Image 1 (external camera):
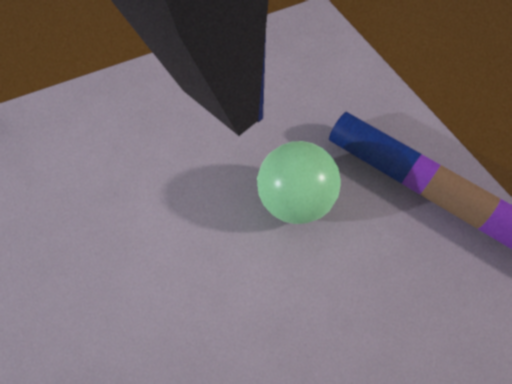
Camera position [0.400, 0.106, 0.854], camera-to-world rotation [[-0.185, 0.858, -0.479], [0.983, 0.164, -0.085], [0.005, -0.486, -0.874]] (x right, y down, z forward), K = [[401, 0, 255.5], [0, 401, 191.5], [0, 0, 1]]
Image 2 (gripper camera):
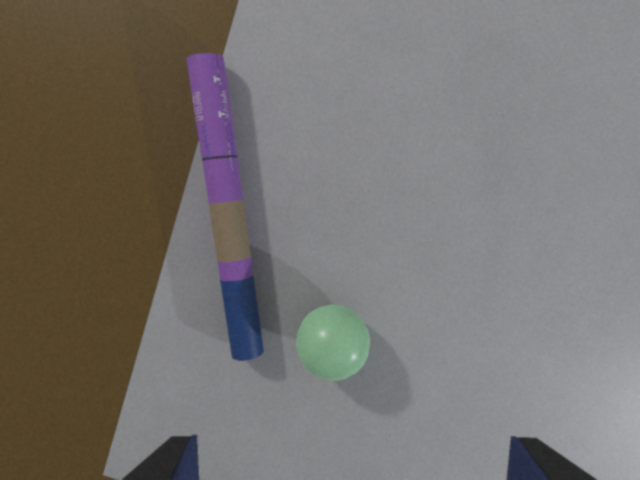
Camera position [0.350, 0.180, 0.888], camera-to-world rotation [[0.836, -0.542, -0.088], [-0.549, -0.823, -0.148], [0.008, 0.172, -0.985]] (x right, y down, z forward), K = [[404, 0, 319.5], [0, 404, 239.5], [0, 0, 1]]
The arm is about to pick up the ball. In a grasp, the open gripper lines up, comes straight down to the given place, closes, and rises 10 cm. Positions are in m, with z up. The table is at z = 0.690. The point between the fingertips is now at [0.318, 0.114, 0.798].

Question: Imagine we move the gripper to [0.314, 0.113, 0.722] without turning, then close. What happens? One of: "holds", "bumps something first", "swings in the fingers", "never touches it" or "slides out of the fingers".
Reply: slides out of the fingers

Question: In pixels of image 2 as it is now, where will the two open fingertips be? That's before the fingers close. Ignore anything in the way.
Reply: [242, 344] and [420, 345]

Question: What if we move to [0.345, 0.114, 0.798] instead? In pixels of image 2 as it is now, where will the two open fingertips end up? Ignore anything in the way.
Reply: [288, 405] and [603, 407]

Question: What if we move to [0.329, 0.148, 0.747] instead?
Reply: [207, 276] and [423, 278]

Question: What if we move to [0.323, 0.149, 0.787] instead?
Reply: [148, 325] and [442, 327]

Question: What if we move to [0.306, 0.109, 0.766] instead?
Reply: [205, 422] and [438, 423]

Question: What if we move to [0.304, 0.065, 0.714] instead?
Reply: [286, 427] and [449, 428]

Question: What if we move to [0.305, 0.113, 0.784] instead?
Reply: [176, 452] and [446, 453]

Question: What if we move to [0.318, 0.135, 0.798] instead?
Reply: [149, 398] and [467, 399]

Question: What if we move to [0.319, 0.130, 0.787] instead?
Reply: [177, 388] and [463, 390]
